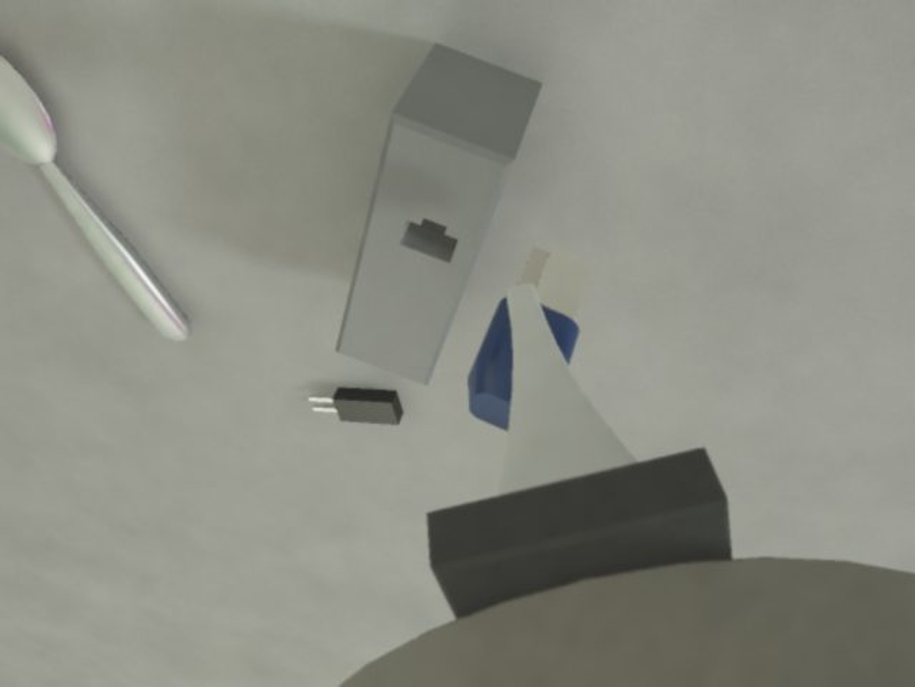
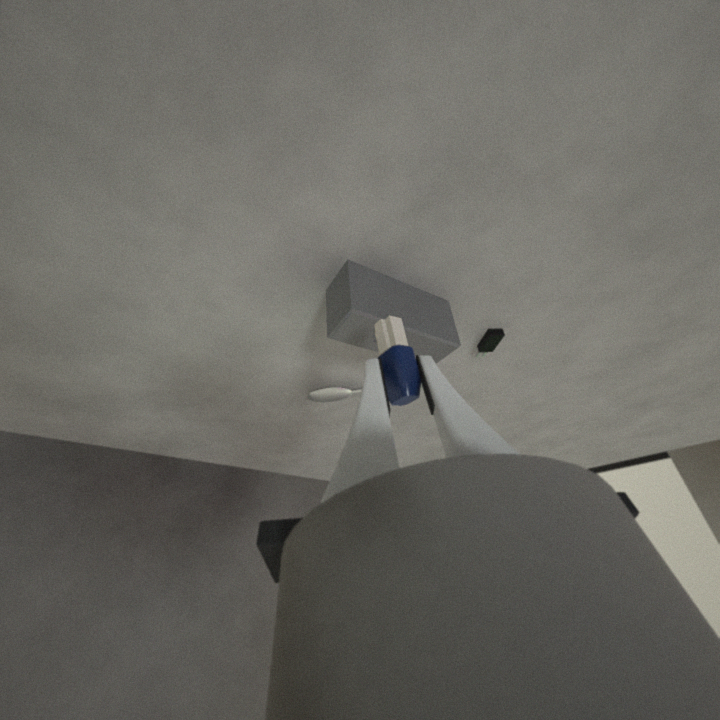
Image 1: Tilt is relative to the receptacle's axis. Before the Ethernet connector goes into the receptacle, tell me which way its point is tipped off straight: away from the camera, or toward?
Toward

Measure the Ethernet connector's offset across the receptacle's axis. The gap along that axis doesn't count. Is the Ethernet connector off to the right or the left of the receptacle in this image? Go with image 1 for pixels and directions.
The right

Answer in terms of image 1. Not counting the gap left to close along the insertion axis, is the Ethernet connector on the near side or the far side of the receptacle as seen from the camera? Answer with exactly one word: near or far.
near

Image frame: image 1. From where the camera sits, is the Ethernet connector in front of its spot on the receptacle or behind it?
in front

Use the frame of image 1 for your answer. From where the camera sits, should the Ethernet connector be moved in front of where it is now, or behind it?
behind

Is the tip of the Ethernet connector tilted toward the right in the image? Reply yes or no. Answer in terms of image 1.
yes

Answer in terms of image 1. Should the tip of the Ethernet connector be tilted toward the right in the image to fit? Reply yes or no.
no
